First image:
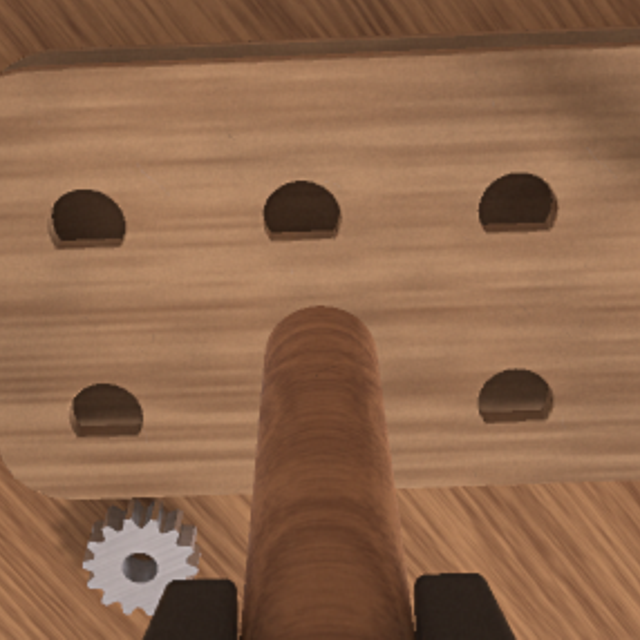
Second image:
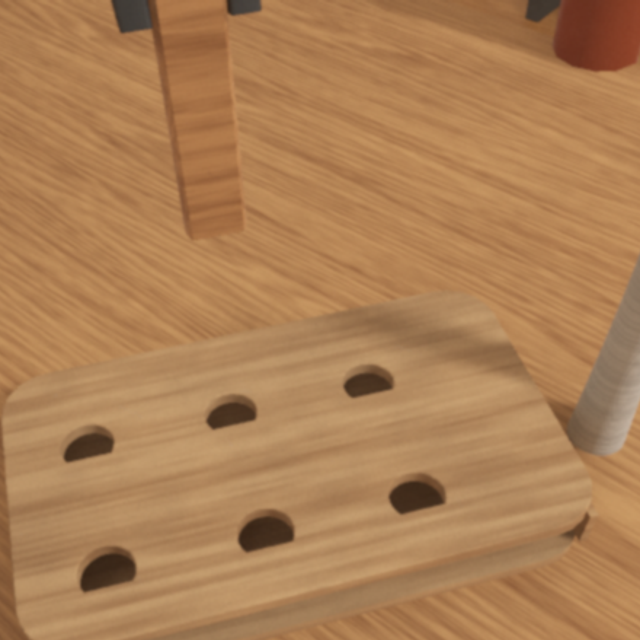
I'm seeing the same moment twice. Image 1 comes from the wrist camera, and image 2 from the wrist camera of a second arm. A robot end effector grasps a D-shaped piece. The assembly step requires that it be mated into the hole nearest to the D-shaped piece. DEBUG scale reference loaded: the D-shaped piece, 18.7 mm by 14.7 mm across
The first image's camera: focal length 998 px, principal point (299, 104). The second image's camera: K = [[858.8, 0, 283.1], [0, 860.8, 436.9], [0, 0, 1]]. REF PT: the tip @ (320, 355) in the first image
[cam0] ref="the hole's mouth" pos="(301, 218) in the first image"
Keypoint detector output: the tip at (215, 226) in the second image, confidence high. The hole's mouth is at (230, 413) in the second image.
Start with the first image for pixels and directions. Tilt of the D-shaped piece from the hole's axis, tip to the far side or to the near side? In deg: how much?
0 degrees

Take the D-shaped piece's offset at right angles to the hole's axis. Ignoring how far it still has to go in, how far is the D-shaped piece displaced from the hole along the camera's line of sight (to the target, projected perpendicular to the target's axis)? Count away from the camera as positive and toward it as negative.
-6.2 mm

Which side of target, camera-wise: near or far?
Near.

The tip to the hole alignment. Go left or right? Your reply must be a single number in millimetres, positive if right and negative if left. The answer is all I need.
-3.4

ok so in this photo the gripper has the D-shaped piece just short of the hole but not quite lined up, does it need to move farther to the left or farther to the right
farther to the left

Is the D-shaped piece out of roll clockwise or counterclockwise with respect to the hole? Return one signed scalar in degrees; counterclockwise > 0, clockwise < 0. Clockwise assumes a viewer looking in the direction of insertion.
-1
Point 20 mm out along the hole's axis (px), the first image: (301, 250)
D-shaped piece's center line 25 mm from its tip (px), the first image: (322, 442)
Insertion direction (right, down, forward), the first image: [0.00, -0.25, 0.97]
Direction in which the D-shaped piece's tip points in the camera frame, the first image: [0.01, -0.25, 0.97]
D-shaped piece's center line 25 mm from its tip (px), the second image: (206, 153)
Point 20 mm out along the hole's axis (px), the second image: (225, 376)
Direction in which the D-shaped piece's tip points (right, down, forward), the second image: [0.04, 0.61, 0.79]
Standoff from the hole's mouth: 79.5 mm
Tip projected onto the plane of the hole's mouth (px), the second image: (236, 398)
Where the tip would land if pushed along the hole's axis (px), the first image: (314, 194)
